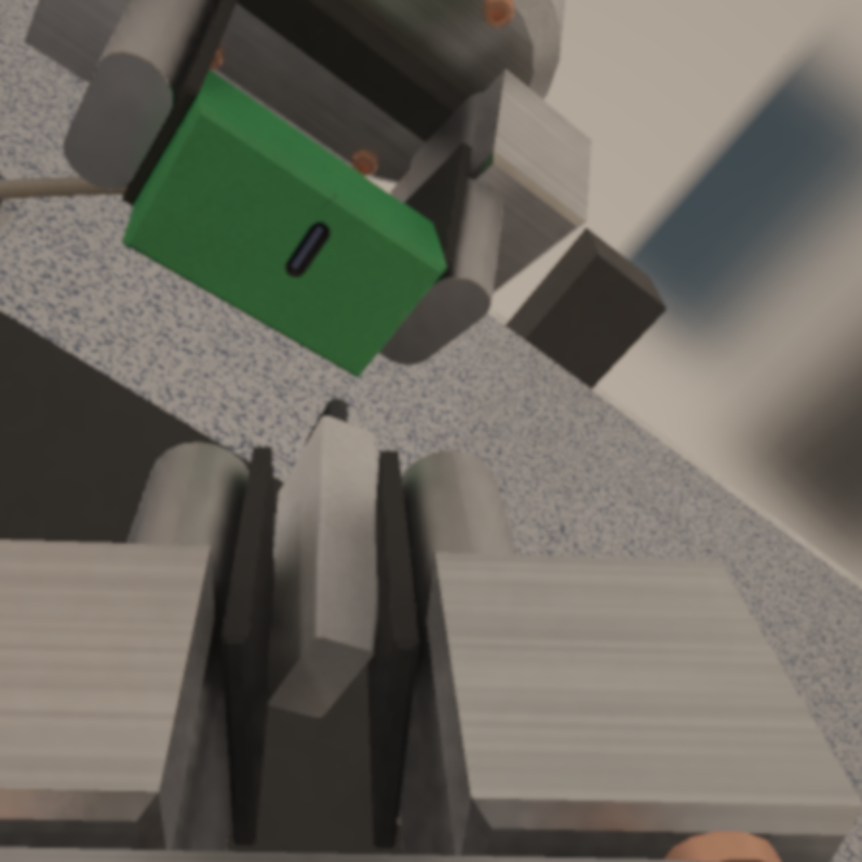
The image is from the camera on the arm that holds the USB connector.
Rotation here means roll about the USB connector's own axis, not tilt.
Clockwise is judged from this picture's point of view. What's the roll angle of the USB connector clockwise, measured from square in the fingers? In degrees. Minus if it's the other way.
23

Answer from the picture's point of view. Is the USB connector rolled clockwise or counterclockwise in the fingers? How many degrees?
23 deg clockwise
